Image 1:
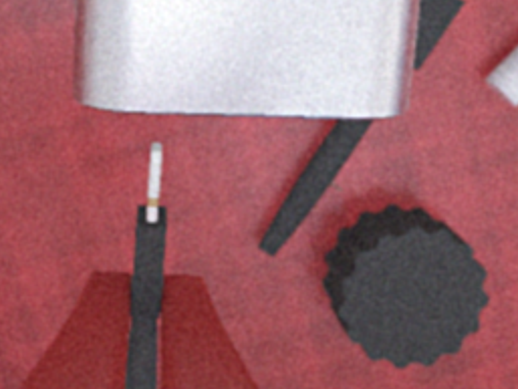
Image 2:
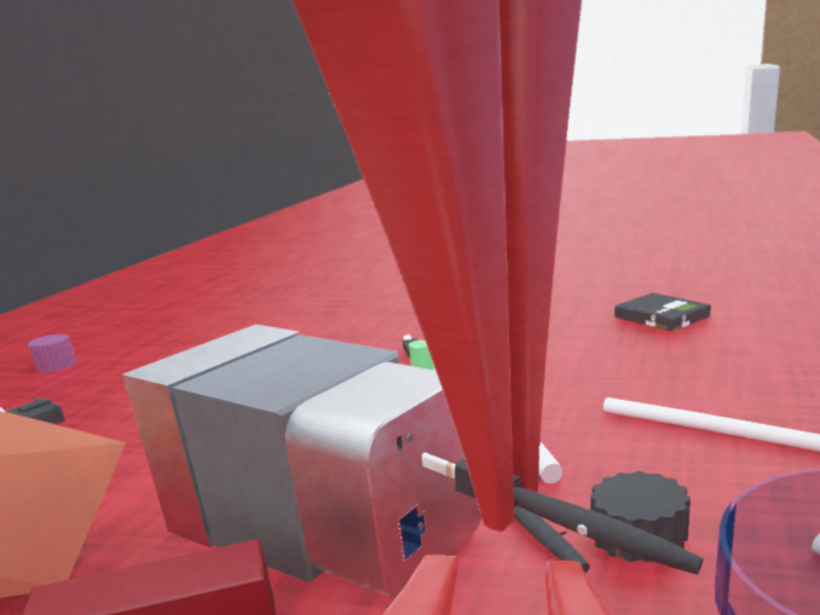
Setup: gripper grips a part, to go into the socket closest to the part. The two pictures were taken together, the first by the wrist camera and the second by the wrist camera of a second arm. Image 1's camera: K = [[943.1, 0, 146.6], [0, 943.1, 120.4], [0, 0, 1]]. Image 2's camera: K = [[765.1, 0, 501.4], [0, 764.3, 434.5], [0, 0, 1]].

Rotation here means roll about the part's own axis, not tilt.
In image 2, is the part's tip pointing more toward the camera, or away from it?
Away
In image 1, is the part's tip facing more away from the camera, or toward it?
Toward
